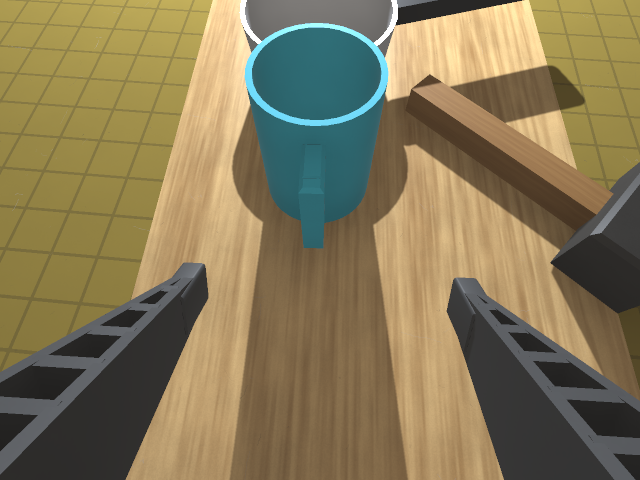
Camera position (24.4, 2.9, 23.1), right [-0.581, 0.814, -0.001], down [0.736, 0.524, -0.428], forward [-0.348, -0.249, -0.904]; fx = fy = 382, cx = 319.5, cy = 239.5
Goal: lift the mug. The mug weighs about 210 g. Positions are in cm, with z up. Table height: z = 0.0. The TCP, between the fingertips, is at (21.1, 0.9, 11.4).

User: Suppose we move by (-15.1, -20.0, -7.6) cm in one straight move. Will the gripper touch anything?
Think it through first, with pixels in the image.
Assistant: Path of the gripper's tip: (327, 288) to (225, 20)
Height above the table: 11.4 cm to 3.8 cm
After 9.6 cm, a finger hits the mug at (350, 122).
Answer: Yes.
